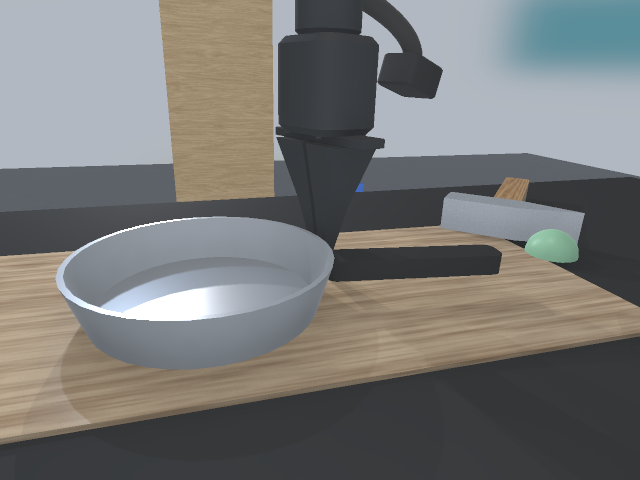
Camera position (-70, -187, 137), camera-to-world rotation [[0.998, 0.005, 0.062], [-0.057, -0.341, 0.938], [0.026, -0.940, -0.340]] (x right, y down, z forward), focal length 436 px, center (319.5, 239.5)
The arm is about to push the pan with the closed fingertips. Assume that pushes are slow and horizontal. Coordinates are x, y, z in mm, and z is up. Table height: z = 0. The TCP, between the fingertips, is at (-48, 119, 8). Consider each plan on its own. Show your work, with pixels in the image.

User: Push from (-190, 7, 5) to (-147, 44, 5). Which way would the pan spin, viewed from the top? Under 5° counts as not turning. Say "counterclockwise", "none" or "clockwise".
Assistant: Center of mass: (221, 286)
Path: (52, 354) to (161, 316)
Looking along the push, its line passes 1 mm right of the center of mass.
That leaves almost no lever to turn it.
Answer: none

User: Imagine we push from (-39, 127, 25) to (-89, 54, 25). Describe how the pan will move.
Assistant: Center of mass: (221, 286)
Path: (333, 237) to (260, 277)
Looking along the push, its line passes 32 mm left of the center of mass.
Pushing on the left turns it clockwise.
Answer: It slides, and turns clockwise by about 20° (seen from above).

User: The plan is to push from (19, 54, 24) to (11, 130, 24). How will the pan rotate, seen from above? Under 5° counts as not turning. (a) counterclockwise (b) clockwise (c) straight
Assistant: Center of mass: (221, 286)
Path: (436, 279) to (396, 237)
Looking along the push, its line passes 132 mm right of the center of mass.
Pushing on the right turns it counterclockwise.
Answer: a

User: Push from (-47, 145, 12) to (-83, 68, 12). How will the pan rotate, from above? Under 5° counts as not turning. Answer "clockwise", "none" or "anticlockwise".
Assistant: Center of mass: (221, 286)
Path: (321, 244) to (272, 286)
Looking along the push, its line passes 31 mm left of the center of mass.
Pushing on the left turns it clockwise.
Answer: clockwise
